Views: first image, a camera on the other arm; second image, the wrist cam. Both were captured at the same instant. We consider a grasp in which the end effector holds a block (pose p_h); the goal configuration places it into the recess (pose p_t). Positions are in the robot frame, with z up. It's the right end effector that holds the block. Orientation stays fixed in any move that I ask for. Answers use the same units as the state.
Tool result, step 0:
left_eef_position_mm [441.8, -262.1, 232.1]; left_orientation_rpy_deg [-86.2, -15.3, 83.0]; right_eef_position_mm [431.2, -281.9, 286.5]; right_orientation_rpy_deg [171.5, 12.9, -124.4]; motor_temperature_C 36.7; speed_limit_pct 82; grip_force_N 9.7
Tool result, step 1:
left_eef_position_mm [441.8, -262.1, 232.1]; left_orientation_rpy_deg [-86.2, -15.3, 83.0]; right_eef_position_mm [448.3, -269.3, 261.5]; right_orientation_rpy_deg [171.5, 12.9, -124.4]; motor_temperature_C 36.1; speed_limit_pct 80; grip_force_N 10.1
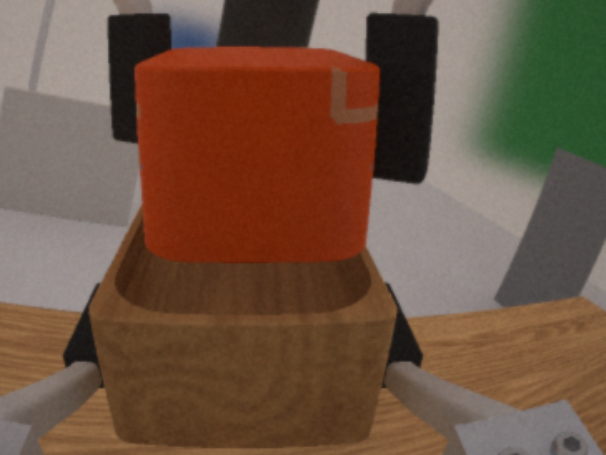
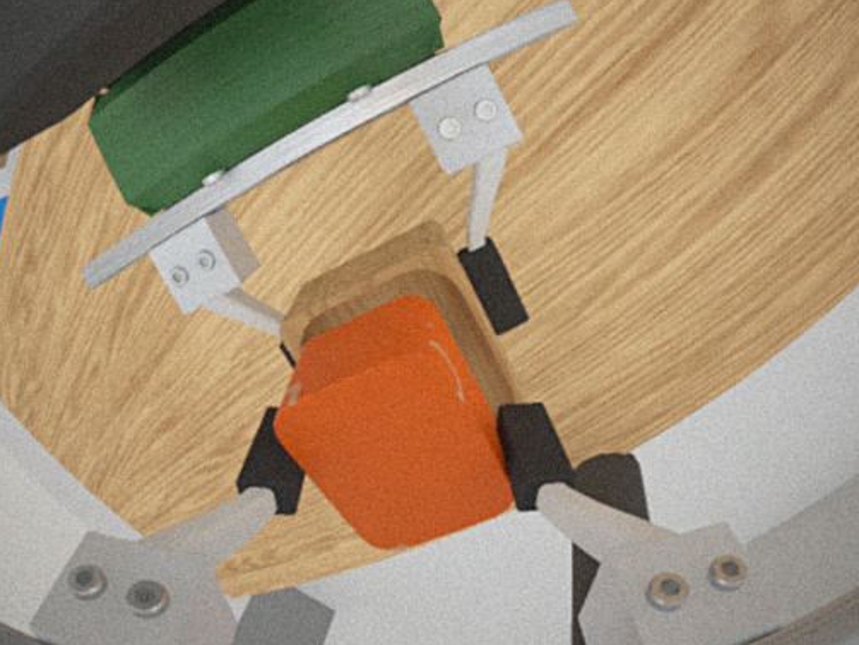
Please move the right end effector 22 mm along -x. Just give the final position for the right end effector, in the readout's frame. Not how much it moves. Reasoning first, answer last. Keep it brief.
Now at [448.3, -269.3, 261.5]
Move by [-22.0, 0.0, 0.0]
x: 448.3 - 22.0 = 426.3
y: -269.3 + 0.0 = -269.3
z: 261.5 + 0.0 = 261.5
Answer: [426.3, -269.3, 261.5]
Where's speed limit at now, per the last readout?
80%
